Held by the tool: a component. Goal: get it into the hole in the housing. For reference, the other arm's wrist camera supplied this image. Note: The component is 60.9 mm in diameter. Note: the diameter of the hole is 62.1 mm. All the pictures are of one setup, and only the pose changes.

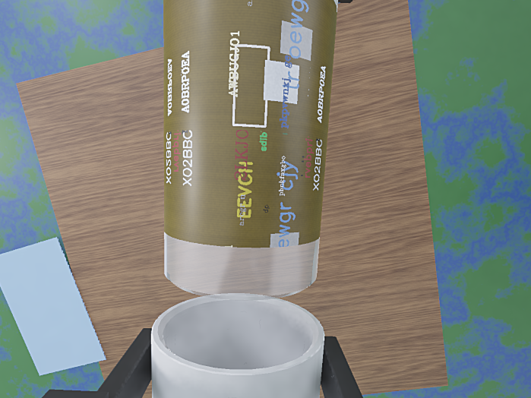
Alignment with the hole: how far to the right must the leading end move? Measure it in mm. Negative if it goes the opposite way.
0.0

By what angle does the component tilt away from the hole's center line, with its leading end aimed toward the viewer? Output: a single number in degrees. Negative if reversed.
0.0

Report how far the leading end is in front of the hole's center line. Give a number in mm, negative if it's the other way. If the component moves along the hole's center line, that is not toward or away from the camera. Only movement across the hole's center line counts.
0.0
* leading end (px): (241, 273)
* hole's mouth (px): (239, 323)
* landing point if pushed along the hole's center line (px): (239, 323)

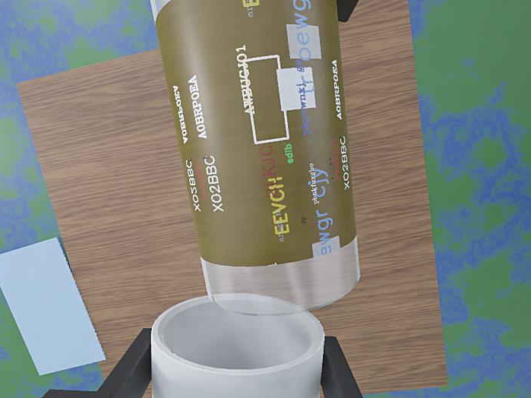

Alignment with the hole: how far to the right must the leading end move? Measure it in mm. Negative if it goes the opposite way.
-17.1

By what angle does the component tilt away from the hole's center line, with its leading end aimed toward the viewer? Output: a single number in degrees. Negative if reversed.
-3.2

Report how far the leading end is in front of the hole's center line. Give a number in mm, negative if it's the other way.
1.2
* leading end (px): (282, 281)
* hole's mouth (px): (239, 323)
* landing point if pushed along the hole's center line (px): (279, 326)
